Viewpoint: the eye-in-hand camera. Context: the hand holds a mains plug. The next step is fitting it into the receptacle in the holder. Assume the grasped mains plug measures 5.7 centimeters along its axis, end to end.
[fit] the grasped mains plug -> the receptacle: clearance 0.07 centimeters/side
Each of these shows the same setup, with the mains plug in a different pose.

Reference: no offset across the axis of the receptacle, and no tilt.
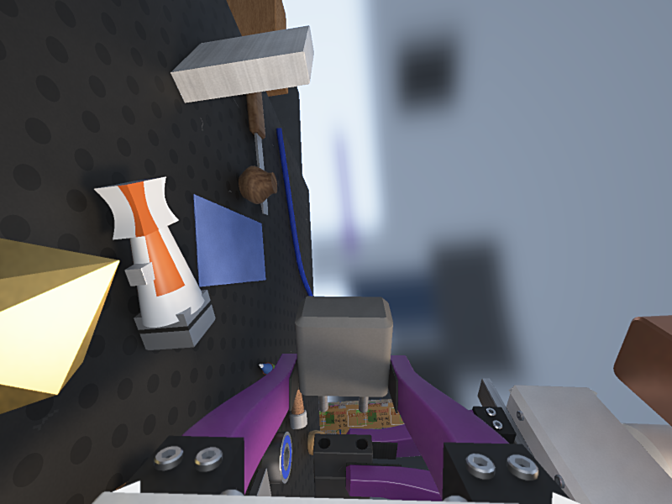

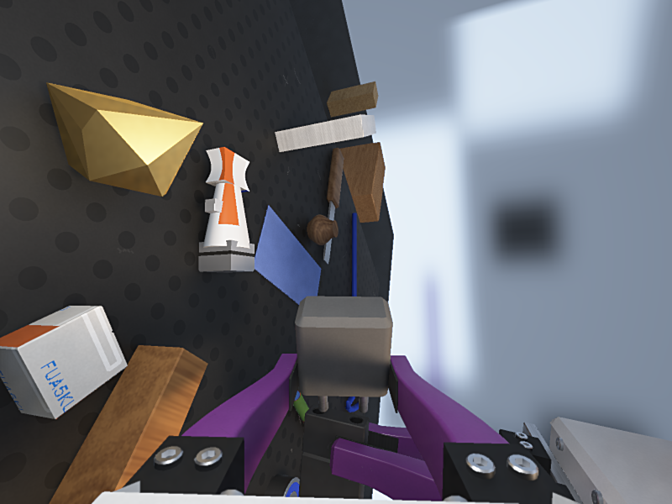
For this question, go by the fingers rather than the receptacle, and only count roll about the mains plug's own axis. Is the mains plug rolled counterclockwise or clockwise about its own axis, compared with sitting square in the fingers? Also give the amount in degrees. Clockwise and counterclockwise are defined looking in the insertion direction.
0°
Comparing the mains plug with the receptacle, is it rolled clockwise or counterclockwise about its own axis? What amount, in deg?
17° counterclockwise
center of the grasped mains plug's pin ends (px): [343, 409]
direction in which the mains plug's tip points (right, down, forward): [0.00, 0.92, 0.38]
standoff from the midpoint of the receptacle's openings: 3.3 mm
